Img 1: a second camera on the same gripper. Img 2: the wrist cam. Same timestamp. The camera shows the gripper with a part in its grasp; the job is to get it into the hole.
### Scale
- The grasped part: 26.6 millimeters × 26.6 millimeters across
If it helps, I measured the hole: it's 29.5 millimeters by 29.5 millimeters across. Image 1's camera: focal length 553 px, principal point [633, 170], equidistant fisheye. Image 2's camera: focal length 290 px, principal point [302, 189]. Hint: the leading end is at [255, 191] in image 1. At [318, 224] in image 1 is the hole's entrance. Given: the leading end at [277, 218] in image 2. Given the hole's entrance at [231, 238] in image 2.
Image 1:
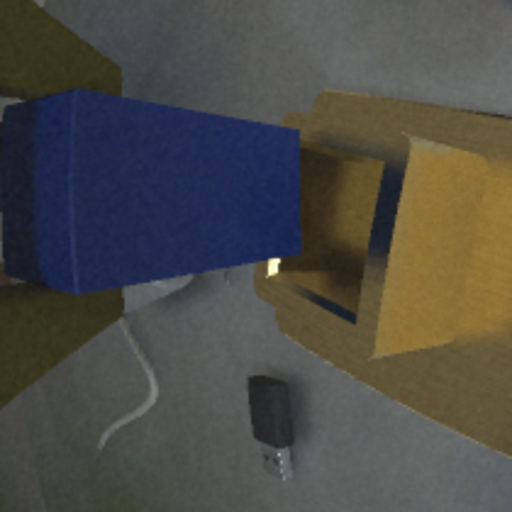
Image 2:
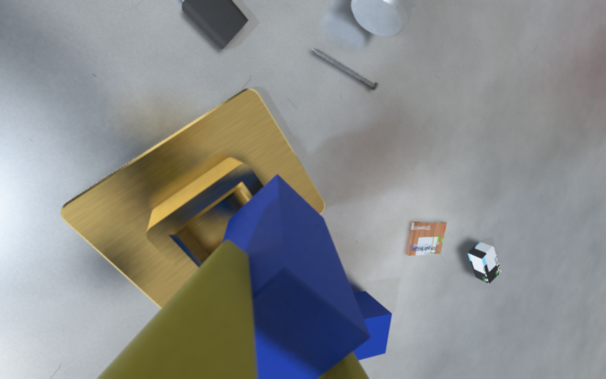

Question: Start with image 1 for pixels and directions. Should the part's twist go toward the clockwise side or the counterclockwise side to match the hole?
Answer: clockwise

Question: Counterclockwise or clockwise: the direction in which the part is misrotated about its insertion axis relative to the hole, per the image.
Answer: counterclockwise

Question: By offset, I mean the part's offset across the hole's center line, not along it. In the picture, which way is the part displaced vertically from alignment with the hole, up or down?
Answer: Up

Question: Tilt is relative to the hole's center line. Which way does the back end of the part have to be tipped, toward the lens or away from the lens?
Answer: Away from the lens

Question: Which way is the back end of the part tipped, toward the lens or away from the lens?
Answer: Toward the lens

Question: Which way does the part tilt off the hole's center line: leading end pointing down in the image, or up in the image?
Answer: Up

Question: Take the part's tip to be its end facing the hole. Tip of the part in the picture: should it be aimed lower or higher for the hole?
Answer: lower

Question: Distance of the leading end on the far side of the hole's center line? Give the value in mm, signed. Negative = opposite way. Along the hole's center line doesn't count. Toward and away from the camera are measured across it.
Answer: 18.1

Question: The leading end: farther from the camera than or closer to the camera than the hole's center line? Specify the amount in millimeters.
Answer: 18.1 mm farther
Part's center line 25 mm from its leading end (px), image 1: [179, 192]
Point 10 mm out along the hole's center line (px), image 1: [281, 221]
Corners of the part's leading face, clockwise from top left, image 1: [218, 137], [299, 132], [300, 251], [219, 246]
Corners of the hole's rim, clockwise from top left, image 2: [175, 235], [241, 187], [280, 241], [223, 287]
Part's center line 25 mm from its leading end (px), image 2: [278, 252]
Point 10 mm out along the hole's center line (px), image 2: [236, 248]
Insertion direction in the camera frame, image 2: [-0.40, -0.19, 0.90]
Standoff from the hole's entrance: 5.5 mm
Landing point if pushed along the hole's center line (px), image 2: [272, 214]
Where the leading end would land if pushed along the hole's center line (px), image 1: [274, 194]
